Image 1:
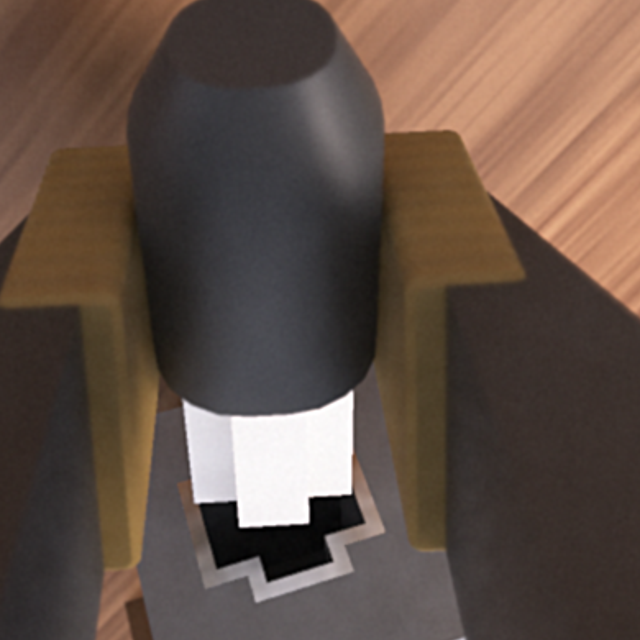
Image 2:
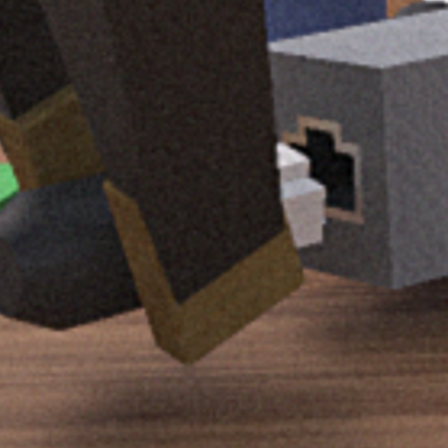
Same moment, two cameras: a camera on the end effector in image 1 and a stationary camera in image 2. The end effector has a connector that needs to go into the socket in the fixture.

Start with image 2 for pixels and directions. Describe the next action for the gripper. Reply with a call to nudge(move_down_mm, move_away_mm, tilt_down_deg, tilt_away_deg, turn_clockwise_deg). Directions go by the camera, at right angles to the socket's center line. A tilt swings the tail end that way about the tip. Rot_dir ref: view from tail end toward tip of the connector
nudge(-1.3, -0.4, -1, -3, -14)
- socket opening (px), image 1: x=279, y=507
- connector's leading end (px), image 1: x=271, y=462
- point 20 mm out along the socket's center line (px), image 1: x=262, y=352
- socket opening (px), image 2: x=322, y=177
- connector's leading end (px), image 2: x=294, y=195
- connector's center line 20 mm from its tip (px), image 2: x=153, y=232
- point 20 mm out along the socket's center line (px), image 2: x=187, y=207
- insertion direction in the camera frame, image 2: [0.78, -0.08, 0.62]
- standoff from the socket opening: 4.3 mm
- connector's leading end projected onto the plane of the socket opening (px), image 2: x=322, y=188
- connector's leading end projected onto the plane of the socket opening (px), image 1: x=274, y=492

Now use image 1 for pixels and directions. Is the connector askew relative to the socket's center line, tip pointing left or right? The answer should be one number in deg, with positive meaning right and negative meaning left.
-2.1

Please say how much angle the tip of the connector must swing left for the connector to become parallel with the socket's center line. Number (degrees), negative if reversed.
-2.1
